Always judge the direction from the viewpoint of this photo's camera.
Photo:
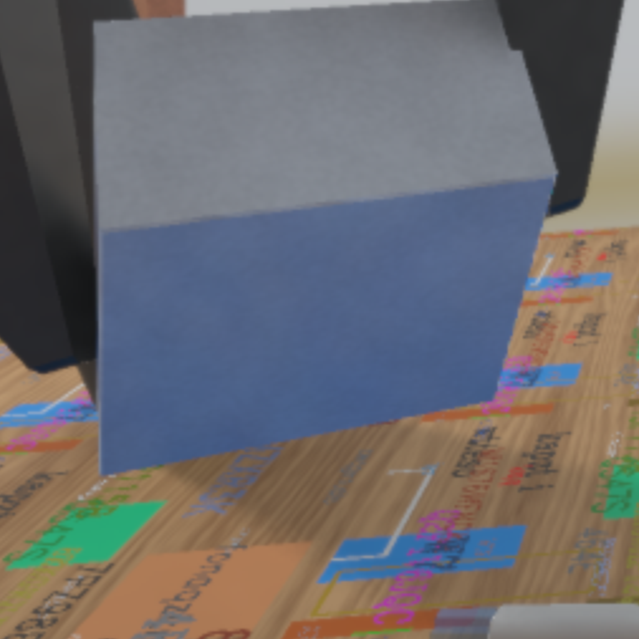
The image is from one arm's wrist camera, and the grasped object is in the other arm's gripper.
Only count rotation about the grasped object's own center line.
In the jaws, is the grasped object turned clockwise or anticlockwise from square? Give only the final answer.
clockwise
